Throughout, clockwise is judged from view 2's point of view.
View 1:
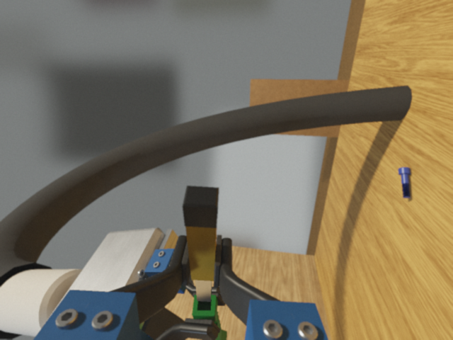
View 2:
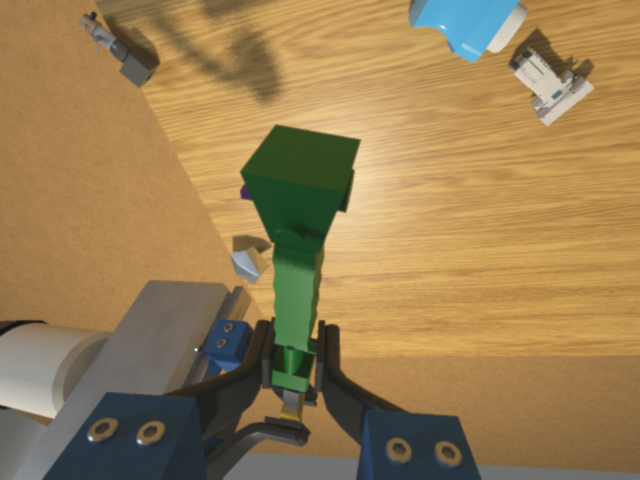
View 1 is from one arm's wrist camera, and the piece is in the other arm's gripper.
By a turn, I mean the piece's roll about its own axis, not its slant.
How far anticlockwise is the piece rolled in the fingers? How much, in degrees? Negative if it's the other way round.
-10
